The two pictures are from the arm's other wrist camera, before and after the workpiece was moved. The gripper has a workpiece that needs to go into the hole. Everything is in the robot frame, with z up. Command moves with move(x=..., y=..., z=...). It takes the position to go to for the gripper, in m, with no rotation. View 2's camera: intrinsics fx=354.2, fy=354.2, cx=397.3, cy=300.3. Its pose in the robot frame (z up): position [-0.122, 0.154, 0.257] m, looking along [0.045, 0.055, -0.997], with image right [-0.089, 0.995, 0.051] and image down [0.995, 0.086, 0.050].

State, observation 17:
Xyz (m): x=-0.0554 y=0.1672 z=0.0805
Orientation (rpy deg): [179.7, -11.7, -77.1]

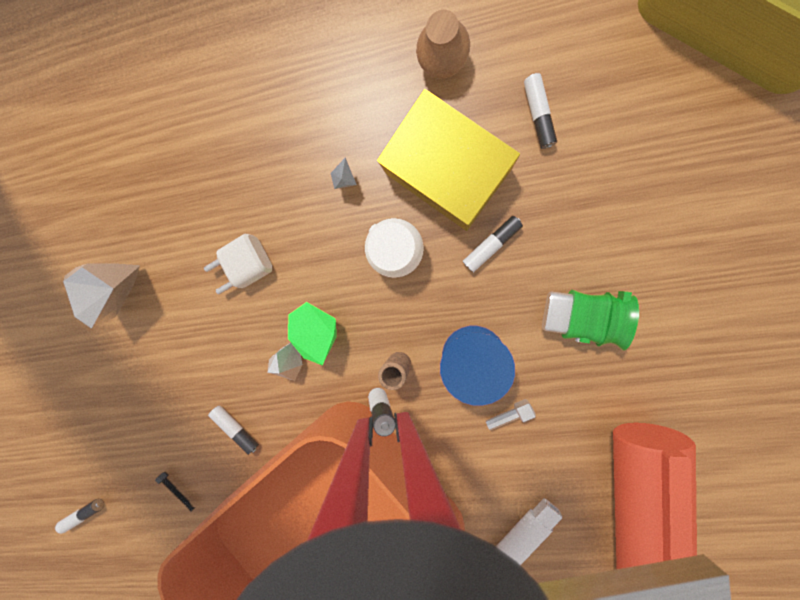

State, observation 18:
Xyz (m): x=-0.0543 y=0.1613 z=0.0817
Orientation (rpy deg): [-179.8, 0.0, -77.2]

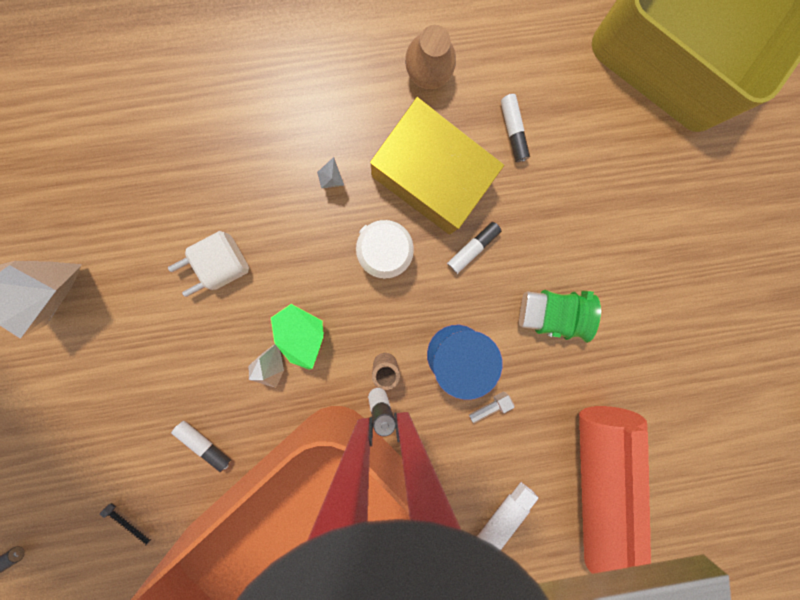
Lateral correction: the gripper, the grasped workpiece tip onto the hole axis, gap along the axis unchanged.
move(x=-0.0616, y=0.1659, z=0.0817)
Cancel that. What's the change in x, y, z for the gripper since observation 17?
x=0.0011 y=-0.0059 z=0.0012
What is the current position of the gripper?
x=-0.0543 y=0.1613 z=0.0817
